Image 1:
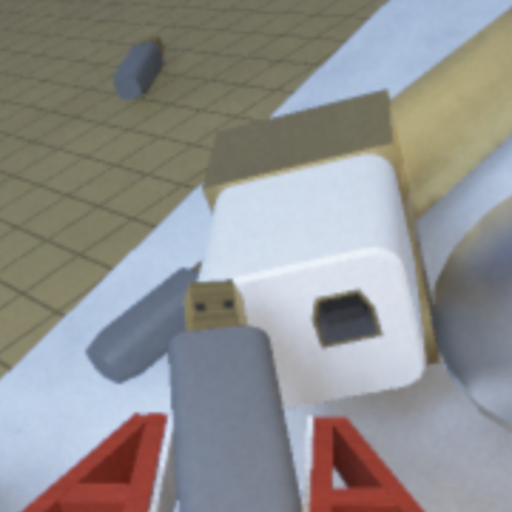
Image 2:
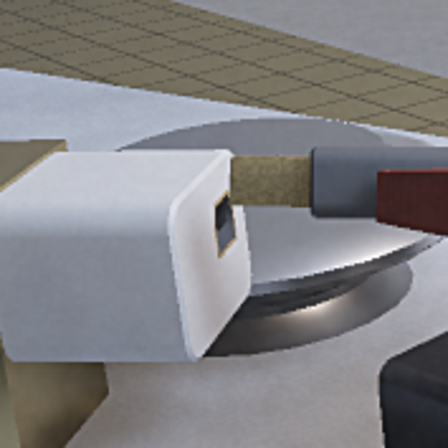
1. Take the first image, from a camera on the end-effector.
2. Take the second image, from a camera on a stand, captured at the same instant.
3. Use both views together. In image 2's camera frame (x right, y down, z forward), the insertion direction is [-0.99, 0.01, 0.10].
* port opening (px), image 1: [344, 318]
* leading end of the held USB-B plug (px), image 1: [214, 302]
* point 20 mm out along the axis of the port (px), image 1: [344, 407]
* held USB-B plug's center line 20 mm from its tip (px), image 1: [227, 403]
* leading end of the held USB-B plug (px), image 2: [233, 180]
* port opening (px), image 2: [224, 222]
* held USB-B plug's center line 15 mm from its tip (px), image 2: [333, 181]
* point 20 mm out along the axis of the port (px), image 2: [343, 221]
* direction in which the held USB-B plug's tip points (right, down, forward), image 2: [-1.00, -0.01, -0.09]
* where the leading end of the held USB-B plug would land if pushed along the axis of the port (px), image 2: [182, 180]
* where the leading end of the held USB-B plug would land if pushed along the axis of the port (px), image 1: [220, 270]
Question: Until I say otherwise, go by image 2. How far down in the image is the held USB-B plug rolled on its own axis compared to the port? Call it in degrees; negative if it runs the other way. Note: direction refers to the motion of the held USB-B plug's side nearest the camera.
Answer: -16
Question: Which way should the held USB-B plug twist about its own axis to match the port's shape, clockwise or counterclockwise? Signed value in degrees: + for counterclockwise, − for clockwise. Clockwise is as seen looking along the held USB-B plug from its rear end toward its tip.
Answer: +16
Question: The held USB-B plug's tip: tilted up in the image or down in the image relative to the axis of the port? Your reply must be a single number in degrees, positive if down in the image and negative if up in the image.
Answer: -1
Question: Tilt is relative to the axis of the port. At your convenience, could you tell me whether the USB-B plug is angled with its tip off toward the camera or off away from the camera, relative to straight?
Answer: Toward
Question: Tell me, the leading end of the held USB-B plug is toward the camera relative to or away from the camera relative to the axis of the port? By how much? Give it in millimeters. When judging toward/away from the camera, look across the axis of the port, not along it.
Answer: 18.5 mm toward
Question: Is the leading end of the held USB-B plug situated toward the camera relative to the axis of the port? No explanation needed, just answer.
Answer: yes
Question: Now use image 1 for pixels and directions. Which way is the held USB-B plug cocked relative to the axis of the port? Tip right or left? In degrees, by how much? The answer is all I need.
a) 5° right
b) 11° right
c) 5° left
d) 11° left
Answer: d
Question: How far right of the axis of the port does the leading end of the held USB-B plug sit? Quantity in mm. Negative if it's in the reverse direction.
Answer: -18.8
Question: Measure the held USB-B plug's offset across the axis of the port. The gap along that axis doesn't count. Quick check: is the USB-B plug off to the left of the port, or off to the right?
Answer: It's off to the left.
